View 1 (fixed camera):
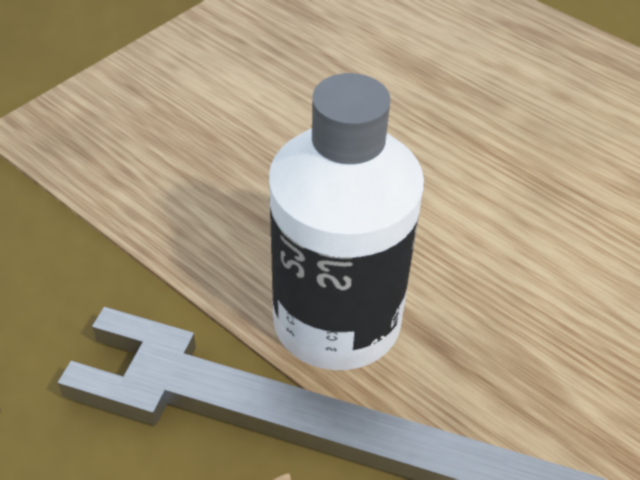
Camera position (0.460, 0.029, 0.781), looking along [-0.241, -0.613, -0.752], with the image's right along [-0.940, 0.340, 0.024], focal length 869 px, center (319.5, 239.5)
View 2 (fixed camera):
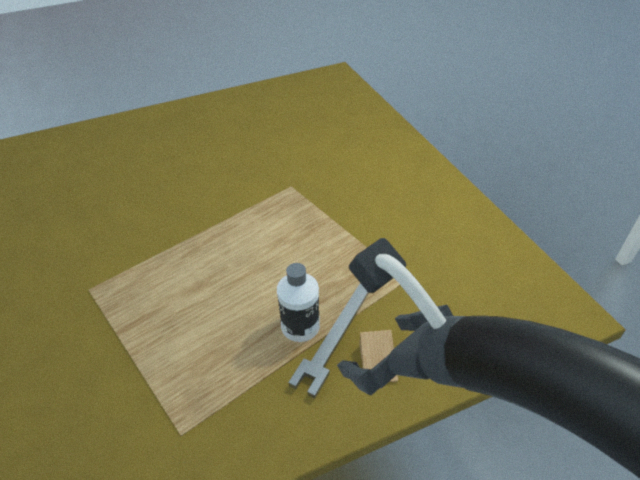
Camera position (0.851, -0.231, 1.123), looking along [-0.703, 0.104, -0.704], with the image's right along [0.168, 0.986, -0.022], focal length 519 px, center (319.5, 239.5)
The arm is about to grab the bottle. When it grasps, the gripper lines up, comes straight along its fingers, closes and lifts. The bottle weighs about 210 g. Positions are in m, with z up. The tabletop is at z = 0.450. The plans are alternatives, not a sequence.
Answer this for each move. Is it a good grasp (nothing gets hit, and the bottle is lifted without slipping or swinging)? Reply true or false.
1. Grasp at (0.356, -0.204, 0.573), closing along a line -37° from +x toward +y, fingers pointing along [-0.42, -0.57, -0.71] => true
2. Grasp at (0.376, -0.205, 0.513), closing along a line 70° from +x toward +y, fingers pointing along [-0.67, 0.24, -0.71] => true
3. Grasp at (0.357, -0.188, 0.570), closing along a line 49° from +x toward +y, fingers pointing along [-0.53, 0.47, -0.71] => true
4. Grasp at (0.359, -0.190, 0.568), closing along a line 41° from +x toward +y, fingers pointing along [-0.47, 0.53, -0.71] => true
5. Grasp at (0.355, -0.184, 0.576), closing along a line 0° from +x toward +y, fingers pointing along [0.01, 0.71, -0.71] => true
